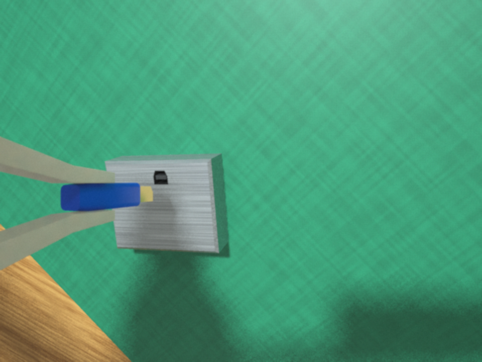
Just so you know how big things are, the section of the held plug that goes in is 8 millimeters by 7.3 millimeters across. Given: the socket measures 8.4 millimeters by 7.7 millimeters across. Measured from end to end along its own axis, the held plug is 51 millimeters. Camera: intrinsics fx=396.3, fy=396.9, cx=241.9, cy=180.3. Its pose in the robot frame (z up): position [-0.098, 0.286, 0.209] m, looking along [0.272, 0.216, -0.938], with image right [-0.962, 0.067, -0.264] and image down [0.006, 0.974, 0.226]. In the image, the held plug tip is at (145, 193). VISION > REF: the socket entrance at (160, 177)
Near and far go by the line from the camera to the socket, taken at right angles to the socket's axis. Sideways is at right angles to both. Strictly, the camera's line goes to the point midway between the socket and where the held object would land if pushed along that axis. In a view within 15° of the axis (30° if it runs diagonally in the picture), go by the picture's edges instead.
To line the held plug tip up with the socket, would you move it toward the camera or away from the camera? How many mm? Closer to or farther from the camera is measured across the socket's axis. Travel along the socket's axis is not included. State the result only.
Away, 0.7 mm
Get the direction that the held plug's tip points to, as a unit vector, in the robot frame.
[-0.05, 0.23, -0.97]
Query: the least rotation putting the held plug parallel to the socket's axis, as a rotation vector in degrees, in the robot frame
[-13, -3, 0]
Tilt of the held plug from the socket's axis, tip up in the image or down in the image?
Down
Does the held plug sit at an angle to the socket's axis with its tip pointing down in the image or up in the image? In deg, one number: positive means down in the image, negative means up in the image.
13.1
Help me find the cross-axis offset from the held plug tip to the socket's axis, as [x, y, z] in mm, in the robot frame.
[2.2, -3.3, 0.0]
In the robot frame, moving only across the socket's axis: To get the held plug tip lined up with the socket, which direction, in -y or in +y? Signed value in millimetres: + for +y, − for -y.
-3.3
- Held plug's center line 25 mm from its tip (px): (114, 195)
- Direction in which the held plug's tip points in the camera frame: [0.32, 0.00, 0.95]
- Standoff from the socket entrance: 20.9 mm
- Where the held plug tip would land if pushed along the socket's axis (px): (164, 183)
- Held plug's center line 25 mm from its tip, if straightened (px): (117, 208)
